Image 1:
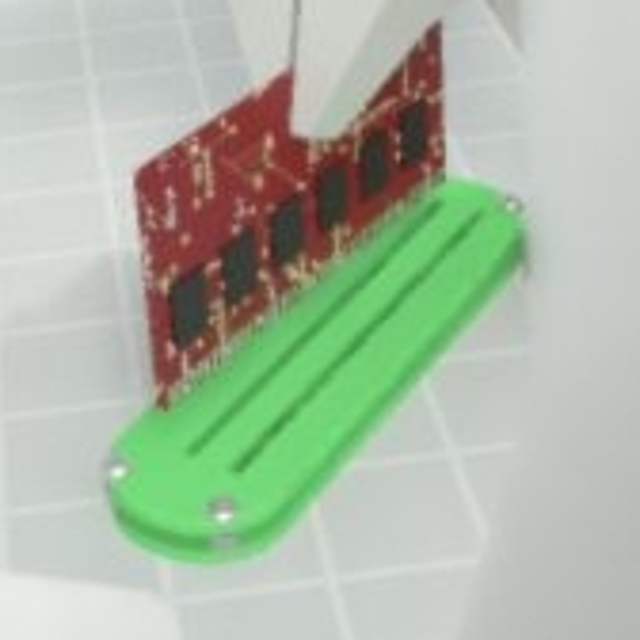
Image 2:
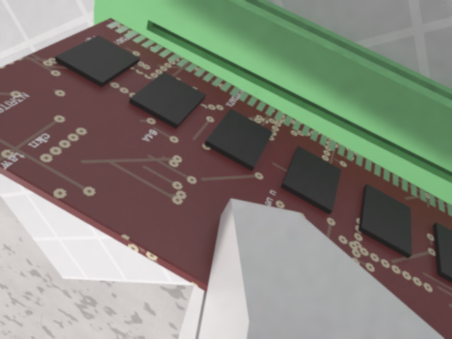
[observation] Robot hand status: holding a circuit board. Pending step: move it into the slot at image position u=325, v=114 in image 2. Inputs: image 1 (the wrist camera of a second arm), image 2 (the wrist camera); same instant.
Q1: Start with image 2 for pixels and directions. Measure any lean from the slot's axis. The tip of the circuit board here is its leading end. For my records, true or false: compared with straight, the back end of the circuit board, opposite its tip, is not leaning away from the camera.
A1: True
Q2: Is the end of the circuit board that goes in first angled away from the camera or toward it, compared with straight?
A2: away
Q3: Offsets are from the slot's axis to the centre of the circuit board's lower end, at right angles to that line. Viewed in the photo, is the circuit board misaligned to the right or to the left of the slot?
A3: Left
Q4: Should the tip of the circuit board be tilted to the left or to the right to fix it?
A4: The tip should be tilted to the right.
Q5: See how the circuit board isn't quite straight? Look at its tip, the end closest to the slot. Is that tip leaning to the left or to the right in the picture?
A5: Left
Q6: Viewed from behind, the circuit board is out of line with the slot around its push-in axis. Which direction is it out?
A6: Clockwise
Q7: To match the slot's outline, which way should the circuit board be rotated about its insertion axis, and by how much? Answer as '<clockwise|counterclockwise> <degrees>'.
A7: counterclockwise 3.0
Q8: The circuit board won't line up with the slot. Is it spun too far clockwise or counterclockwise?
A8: It's spun 3.0° too far clockwise.
